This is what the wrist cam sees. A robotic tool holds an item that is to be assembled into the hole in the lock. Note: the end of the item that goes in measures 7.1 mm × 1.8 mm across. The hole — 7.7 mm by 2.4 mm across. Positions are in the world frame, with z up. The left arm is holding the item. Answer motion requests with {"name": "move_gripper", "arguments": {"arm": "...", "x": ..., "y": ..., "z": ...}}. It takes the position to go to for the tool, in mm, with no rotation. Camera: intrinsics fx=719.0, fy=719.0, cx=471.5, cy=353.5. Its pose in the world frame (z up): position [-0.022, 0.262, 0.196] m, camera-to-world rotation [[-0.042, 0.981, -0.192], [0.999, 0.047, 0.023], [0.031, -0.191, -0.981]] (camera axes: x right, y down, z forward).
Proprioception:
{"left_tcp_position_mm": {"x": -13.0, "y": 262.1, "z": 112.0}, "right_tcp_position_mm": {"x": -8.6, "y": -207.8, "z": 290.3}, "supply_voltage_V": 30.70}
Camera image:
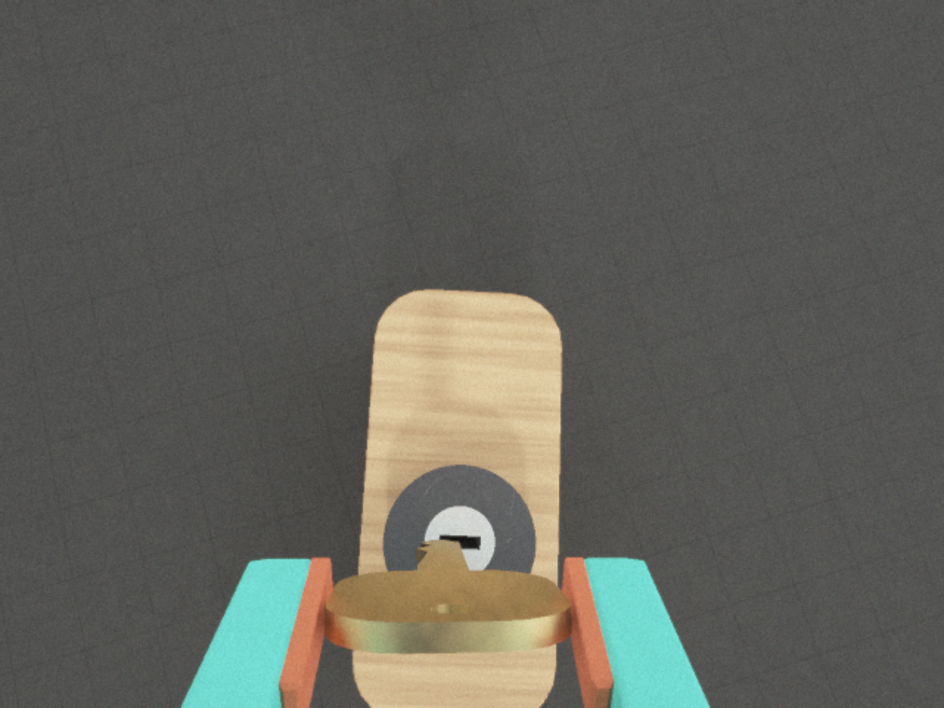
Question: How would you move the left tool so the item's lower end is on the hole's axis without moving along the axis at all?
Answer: {"name": "move_gripper", "arguments": {"arm": "left", "x": -12.9, "y": 266.1, "z": 112.0}}
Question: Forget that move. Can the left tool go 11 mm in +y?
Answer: {"name": "move_gripper", "arguments": {"arm": "left", "x": -13.0, "y": 273.1, "z": 112.0}}
